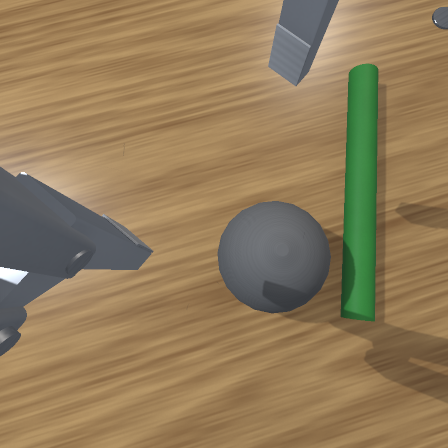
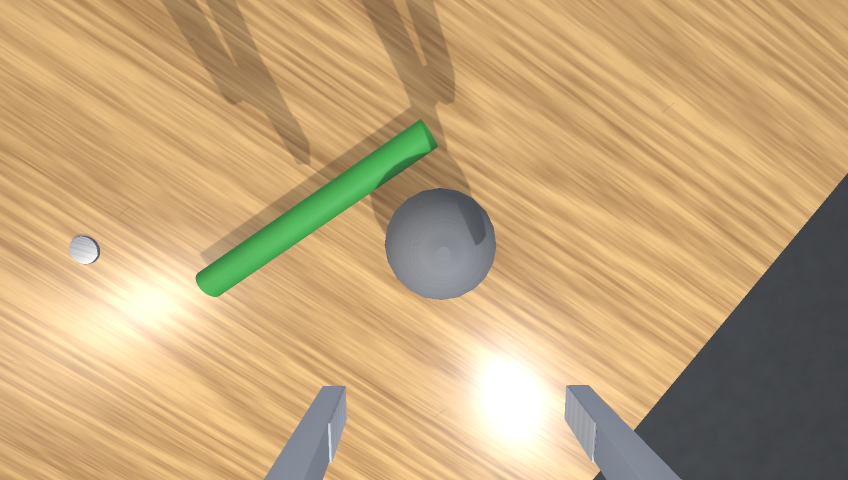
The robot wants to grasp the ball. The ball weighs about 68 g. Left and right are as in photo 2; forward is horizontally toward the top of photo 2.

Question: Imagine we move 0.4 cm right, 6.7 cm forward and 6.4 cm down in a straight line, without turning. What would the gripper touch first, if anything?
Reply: Nothing
